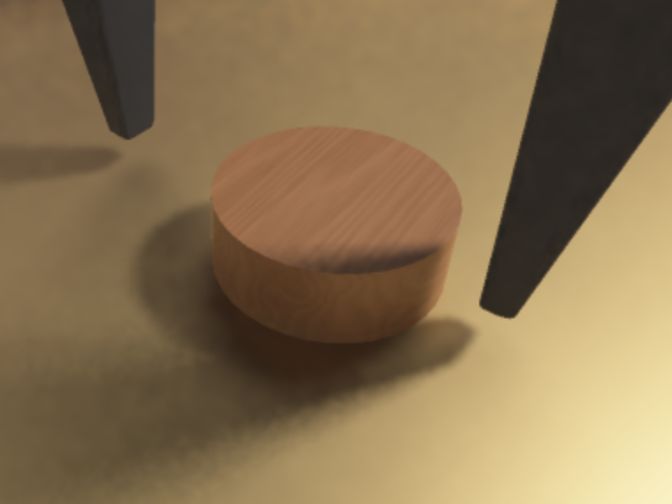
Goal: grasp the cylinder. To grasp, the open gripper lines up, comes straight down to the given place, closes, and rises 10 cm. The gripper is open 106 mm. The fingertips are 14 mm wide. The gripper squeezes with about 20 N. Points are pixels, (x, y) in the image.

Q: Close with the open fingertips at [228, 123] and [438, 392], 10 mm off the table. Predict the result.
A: It's held firmly, and lifts cleanly.
